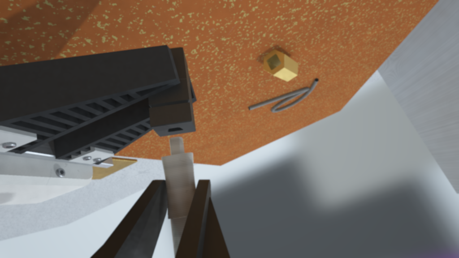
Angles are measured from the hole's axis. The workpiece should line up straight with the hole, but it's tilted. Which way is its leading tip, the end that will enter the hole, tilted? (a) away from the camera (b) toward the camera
b

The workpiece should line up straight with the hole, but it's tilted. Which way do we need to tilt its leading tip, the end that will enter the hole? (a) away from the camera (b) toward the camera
a
